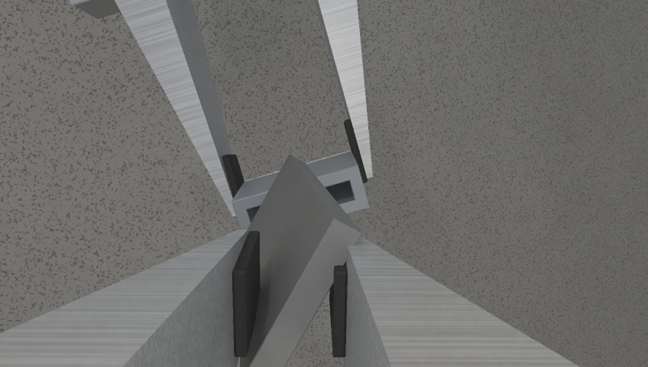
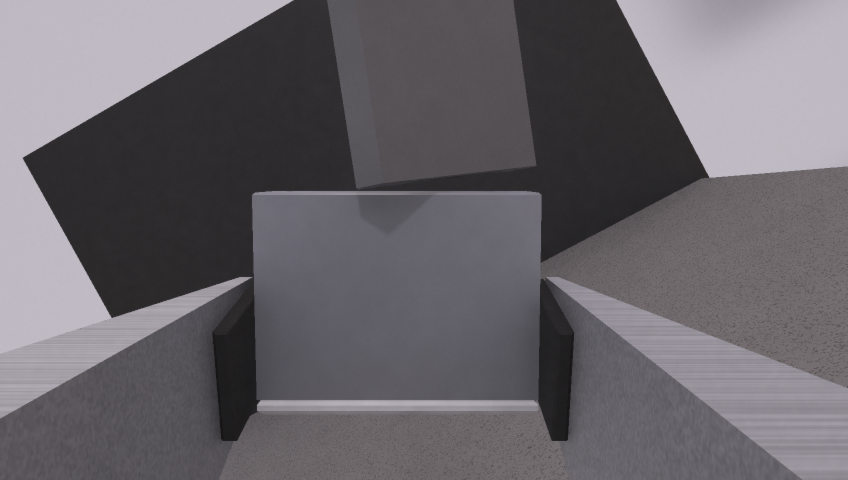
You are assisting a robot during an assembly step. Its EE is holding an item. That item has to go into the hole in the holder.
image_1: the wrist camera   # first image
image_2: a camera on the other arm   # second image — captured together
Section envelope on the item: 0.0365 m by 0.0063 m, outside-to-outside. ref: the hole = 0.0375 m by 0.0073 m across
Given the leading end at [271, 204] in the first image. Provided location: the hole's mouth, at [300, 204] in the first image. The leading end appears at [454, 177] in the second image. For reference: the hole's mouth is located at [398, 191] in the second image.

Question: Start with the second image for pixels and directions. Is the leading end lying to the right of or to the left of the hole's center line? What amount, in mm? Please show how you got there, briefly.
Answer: Leading end at [454, 177], hole at [398, 191]
Gap along the axis ≈ 2.5 mm
Pushed straight in, it lands at [454, 192]
Its miss has a component of 56.2 px to the right
Scale that way ≈ 5.96 px/mm
Offset = 56.2 / 5.96 = 9.4 mm
So: 9.4 mm right

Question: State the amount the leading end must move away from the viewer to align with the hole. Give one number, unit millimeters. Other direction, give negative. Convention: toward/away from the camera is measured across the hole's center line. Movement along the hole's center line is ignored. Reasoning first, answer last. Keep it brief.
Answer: The second image: leading end at [454, 177], hole at [398, 191]
The first image: leading end at [271, 204], hole at [300, 204]
Let g be the gap along the axis, d the offset away from the second image's camera, and s the offset to the right in the second image
s ≈ 9.4 mm
In the second image it looks 2.4 mm out along the axis: 1.0 g + 0.02 d = 2.4
In the first image it looks 1.0 mm out along the axis: 0.25 g + 0.89 d + 0.37 s = 1.0
Solving: g = 2.5 mm, d = -3.5 mm
So: +3.5

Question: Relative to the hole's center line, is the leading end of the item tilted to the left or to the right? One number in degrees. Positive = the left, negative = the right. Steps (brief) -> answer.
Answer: Leading end at [454, 177]
20 mm back along its center line: [437, 55]
If it were straight, that would be at [455, 53]
The difference has a component of 18.3 px to the left
At about 6.15 px/mm, that's 18.3 / 6.15 = 3.0 mm
Its back end leans asin(3.0 / 20) = 9° that way, so its leading end points to the right
So: -9

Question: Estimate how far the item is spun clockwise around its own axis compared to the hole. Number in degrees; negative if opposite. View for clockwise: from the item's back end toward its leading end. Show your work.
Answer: Across its leading end, its midline runs from [441, 179] to [469, 174]
Matched to the hole, that would run from [454, 177] to [455, 176]
So it's rolled about 44° anticlockwise
So: -44

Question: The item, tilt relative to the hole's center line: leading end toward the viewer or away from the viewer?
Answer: toward

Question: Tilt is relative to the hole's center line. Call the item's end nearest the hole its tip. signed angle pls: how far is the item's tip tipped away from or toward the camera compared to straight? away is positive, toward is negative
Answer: -2°

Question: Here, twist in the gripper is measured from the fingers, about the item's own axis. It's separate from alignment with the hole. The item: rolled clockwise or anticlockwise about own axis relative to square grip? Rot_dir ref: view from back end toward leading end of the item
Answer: clockwise
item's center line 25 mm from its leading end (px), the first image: [277, 224]
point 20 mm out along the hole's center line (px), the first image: [298, 221]
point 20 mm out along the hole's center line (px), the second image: [398, 72]
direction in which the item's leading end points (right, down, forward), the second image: [0.15, 0.99, 0.05]
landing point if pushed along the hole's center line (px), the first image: [271, 202]
